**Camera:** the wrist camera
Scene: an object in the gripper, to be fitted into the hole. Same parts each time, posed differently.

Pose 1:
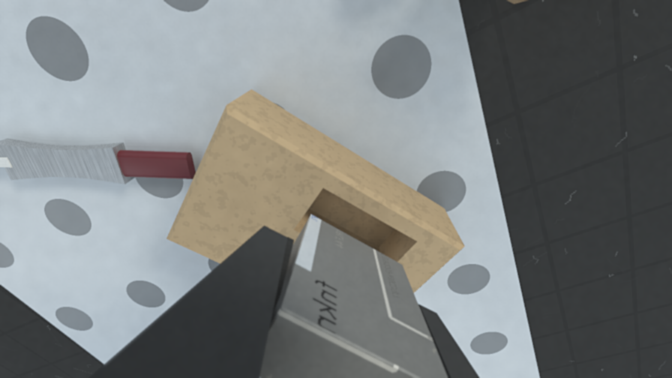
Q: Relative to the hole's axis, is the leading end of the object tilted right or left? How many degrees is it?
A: Left, 1 degree
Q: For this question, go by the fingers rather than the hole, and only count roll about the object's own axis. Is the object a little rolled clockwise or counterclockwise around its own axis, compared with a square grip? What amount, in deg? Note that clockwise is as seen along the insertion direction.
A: Counterclockwise, 2 degrees
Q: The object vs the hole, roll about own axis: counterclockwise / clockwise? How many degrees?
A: Counterclockwise, 3 degrees
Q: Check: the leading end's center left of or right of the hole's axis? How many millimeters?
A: Left, 3.0 mm
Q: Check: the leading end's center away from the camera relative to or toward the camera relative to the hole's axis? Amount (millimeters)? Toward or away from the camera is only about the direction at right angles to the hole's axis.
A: Toward, 0.9 mm
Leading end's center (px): (346, 257)
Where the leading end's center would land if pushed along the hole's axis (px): (346, 233)
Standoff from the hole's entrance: 10.9 mm

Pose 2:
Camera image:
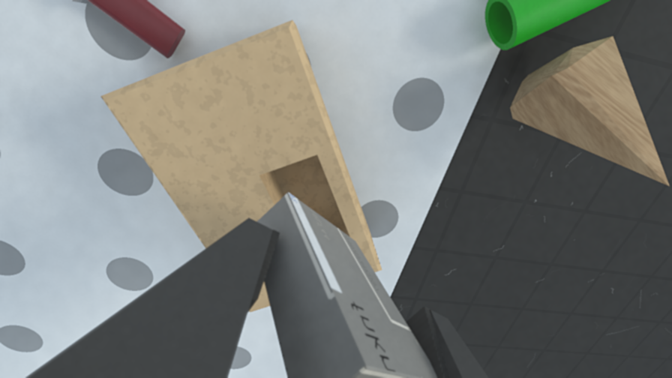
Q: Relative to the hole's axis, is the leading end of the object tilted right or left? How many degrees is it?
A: Left, 18 degrees
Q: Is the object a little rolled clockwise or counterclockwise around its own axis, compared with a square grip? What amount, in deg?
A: Clockwise, 17 degrees
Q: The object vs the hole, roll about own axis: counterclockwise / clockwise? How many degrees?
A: Counterclockwise, 21 degrees
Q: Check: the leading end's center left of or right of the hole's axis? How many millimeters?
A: Left, 0.4 mm
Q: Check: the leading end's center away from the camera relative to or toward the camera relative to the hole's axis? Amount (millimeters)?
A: Toward, 2.2 mm
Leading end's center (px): (308, 234)
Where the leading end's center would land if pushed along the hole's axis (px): (308, 207)
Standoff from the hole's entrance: 14.2 mm

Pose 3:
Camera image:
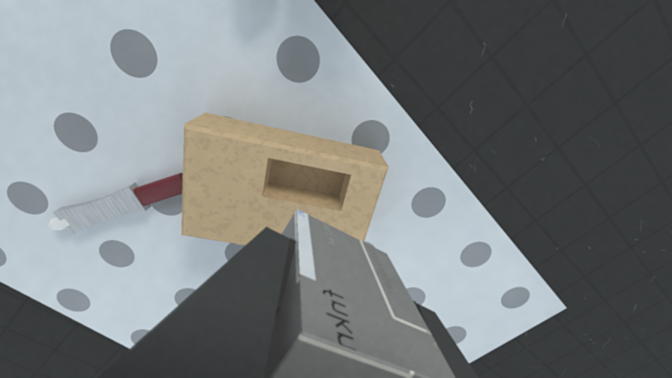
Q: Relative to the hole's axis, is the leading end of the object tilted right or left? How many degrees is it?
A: Left, 5 degrees
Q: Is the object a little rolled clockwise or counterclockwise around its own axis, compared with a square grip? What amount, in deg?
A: 0 degrees
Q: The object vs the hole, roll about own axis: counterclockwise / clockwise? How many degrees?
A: Clockwise, 19 degrees
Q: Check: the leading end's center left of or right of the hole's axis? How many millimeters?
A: Right, 9.5 mm
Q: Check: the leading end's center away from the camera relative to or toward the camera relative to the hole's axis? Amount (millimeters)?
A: Toward, 2.3 mm
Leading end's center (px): (332, 249)
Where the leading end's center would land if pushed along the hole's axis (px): (329, 181)
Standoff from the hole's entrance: 47.1 mm

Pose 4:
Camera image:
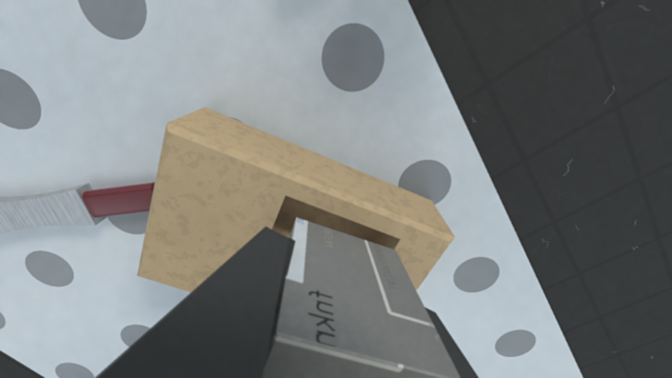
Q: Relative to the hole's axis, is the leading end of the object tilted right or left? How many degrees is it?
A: Left, 4 degrees
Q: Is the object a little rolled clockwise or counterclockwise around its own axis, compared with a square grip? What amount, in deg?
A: Counterclockwise, 11 degrees
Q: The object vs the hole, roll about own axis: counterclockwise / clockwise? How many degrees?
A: Counterclockwise, 2 degrees
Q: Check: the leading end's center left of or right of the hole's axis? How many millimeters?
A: Right, 2.0 mm
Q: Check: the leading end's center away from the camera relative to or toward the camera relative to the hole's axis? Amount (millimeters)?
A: Away, 1.1 mm
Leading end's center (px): (339, 252)
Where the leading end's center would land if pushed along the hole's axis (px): (339, 245)
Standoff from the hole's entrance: 3.3 mm

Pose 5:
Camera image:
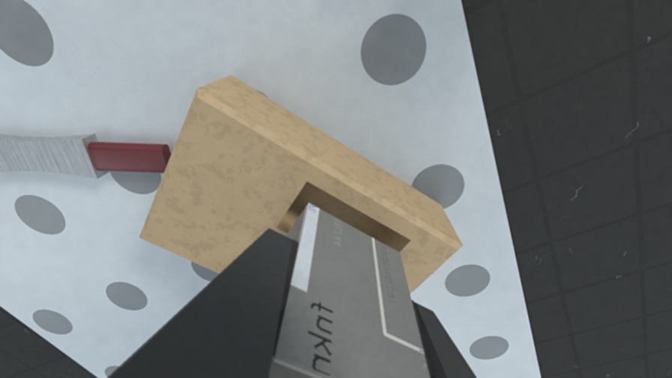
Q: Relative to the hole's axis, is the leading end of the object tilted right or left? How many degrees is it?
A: 0 degrees
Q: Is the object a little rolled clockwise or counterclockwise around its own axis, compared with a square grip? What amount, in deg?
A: 0 degrees
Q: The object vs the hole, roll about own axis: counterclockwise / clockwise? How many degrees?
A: 0 degrees
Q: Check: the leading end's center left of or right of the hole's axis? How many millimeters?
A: 0.0 mm
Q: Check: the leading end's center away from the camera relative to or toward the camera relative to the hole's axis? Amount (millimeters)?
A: 0.0 mm
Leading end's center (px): (343, 243)
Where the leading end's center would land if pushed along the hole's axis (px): (343, 233)
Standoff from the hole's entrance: 4.3 mm
